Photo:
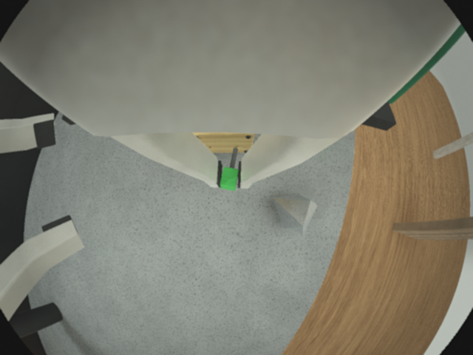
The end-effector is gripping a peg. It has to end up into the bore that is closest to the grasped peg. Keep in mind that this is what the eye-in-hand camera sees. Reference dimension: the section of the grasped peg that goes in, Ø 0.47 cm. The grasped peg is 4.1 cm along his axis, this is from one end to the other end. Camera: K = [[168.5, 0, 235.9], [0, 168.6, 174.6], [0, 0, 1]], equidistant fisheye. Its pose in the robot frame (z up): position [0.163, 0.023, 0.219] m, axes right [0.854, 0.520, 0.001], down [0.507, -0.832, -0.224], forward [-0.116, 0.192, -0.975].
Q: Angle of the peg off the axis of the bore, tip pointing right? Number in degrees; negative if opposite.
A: 10

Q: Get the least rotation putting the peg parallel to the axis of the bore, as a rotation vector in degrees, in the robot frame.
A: [4, 3, 10]

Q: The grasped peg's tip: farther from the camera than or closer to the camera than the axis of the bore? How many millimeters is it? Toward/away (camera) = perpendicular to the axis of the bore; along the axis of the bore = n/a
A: Can't tell exactly from this view: probably between 17 mm closer and 5 mm closer. A closer look or another angle would help.

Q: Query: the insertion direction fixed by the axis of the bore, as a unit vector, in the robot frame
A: [-0.52, 0.85, 0.00]

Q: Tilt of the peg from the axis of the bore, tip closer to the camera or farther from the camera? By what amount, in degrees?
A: farther, 5°

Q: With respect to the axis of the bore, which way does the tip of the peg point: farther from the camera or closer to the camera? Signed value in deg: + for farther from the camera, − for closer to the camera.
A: 5

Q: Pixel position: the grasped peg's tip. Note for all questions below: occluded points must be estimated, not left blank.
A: [235, 148]

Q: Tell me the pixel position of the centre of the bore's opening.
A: [237, 147]

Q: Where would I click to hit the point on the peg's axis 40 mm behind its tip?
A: [227, 187]

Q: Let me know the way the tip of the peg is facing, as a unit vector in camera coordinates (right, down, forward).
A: [0.18, -0.94, 0.30]

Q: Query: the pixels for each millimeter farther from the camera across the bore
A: 0.4

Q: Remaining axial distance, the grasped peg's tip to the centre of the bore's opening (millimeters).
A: 5 mm

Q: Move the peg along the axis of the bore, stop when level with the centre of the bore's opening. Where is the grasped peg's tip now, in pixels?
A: [235, 144]
